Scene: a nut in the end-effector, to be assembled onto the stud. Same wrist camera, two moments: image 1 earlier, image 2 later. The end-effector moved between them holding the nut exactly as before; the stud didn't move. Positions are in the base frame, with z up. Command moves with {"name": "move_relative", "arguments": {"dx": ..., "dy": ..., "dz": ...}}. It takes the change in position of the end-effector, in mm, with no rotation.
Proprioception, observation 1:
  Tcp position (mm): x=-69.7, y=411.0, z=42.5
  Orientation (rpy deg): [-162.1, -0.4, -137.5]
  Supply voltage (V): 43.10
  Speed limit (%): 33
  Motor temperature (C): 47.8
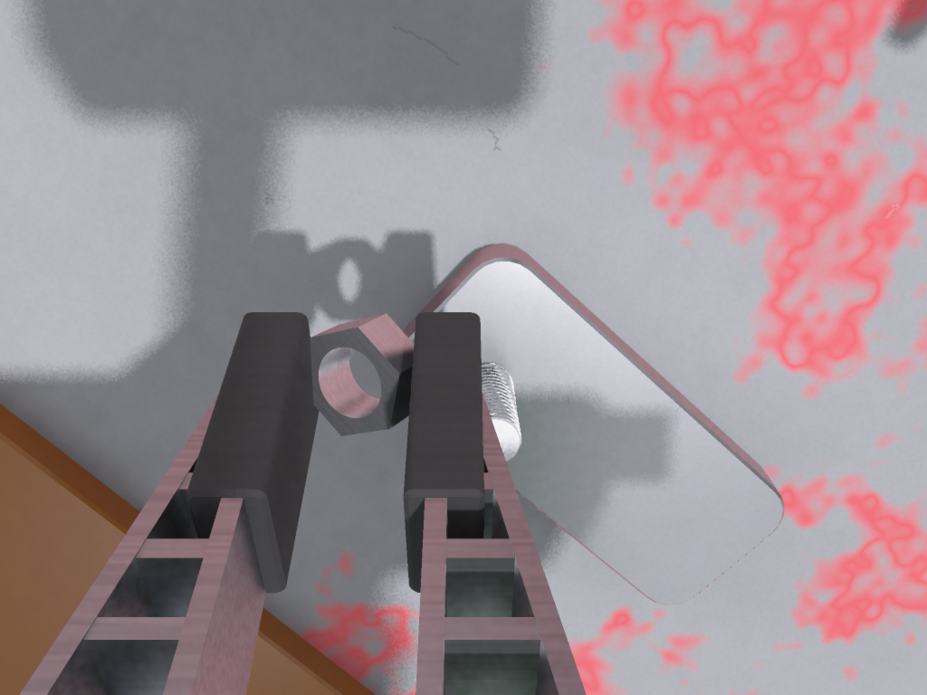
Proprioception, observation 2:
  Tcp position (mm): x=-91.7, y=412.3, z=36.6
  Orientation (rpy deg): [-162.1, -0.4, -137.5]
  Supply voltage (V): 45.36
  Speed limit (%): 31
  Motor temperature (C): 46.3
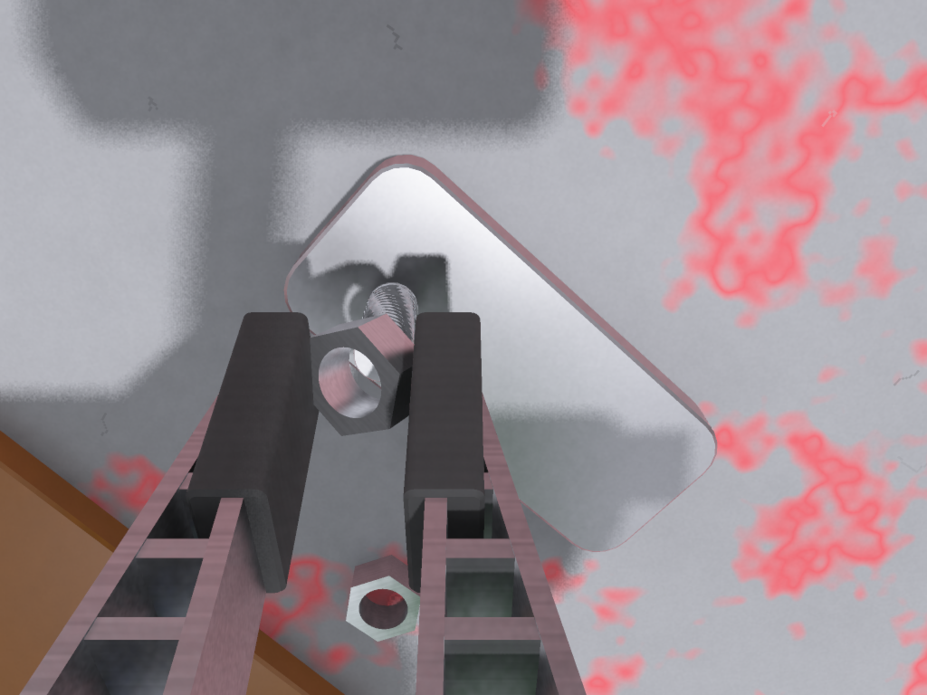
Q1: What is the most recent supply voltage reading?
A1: 45.36 V
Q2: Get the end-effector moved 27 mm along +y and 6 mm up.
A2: {"name": "move_relative", "arguments": {"dx": 0.0, "dy": 27.0, "dz": 6.0}}
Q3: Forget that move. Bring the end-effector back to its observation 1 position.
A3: {"name": "move_relative", "arguments": {"dx": 22.0, "dy": -1.3, "dz": 5.9}}
